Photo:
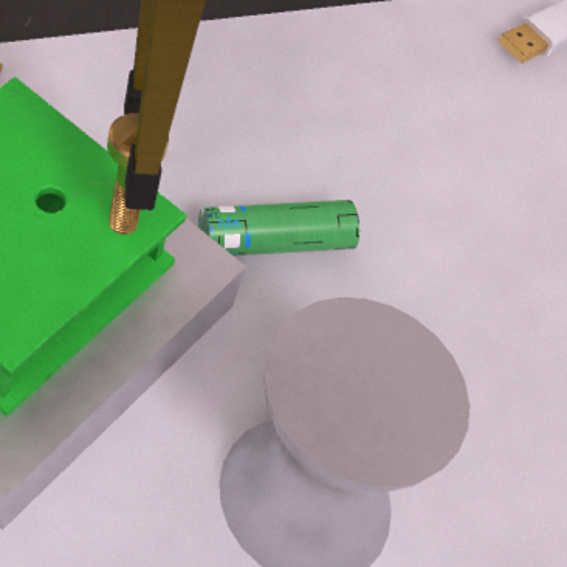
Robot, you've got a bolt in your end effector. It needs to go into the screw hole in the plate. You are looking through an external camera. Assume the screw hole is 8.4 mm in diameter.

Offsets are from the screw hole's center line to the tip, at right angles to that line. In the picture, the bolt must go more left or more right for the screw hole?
More left
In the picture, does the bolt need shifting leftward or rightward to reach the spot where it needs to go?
It needs shifting leftward.
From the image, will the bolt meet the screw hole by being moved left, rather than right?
Yes
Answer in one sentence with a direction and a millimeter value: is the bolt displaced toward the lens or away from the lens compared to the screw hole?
It is displaced 4.4 mm toward the lens.
